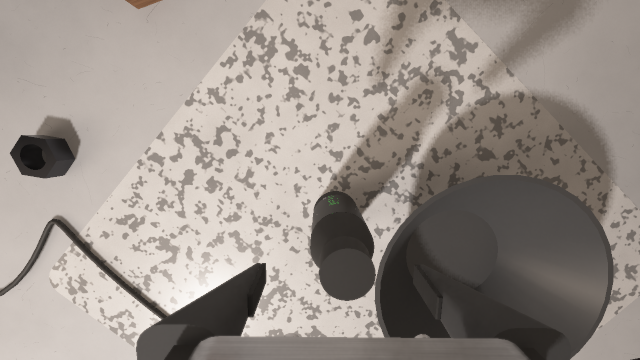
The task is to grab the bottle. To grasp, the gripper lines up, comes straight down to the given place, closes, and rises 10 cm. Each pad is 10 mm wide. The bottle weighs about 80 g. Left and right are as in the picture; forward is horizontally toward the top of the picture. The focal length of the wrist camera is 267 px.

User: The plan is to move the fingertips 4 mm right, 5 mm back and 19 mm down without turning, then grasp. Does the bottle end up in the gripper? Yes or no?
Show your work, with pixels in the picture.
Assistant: Open fingertips: (280, 263) and (407, 265)
Their height above the table: 93 mm
Way in: clear.
The fingers overlap it by 15 mm from their tips.
Width at the pads: 27 mm
Once gripped, the pads press on it head-on.
Weight: about 80 g
Center of mass: (339, 232), 2 mm horizontally from the middle of where it's gripped
The pads can hold that.
Answer: Yes

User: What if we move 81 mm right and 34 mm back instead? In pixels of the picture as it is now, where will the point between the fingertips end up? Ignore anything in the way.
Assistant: (502, 335)
